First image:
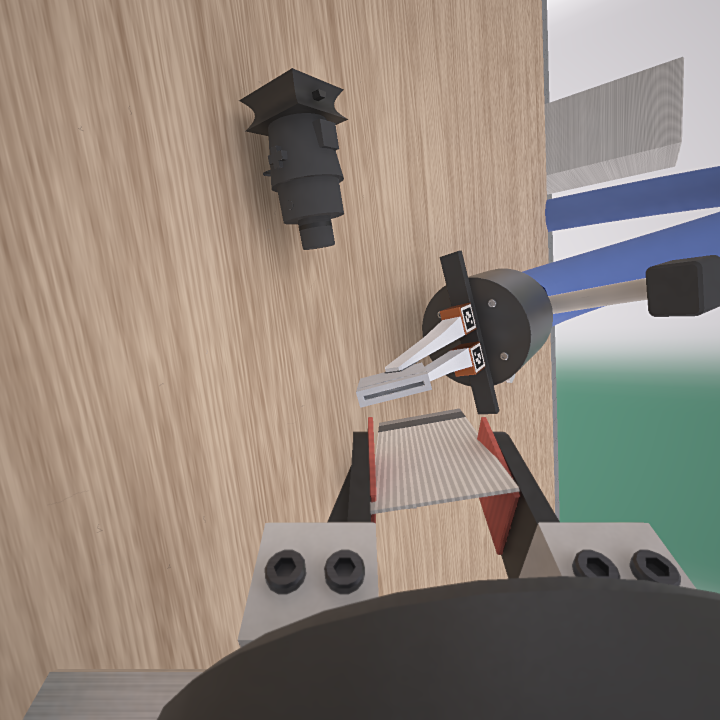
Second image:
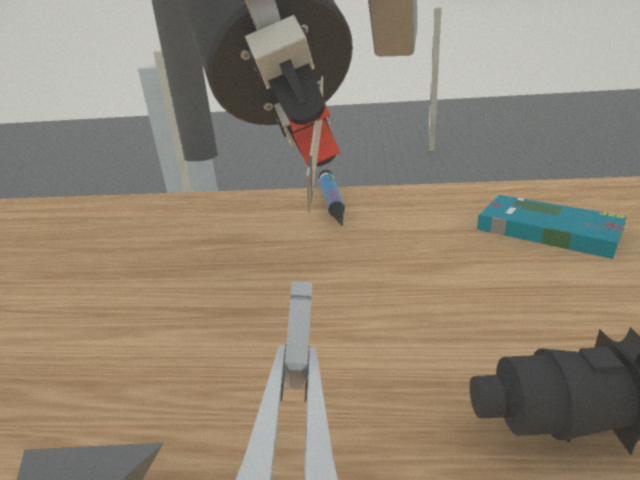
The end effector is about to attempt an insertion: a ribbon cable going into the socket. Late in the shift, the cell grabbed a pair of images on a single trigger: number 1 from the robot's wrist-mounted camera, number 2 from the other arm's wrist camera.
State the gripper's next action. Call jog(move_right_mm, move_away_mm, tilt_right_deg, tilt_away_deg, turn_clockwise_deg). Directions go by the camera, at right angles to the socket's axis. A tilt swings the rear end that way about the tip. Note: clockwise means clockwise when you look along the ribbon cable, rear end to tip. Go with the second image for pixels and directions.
jog(0.0, 7.4, -3, 0, -4)
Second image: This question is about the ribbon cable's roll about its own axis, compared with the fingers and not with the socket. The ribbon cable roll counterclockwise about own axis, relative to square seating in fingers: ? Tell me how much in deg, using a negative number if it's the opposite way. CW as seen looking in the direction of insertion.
12
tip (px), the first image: [419, 417]
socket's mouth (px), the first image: [393, 390]
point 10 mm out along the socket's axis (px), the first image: [394, 396]
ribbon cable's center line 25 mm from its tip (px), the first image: [426, 442]
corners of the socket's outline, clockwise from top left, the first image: [363, 396], [423, 381], [424, 385], [364, 400]
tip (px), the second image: [308, 195]
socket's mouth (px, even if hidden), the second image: [300, 299]
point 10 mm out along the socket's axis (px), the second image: [302, 274]
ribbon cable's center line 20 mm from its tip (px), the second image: [313, 157]
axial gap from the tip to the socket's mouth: 43 mm
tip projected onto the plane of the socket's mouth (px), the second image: [301, 291]
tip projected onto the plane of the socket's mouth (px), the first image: [410, 386]
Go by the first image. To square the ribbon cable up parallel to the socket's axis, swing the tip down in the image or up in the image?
up
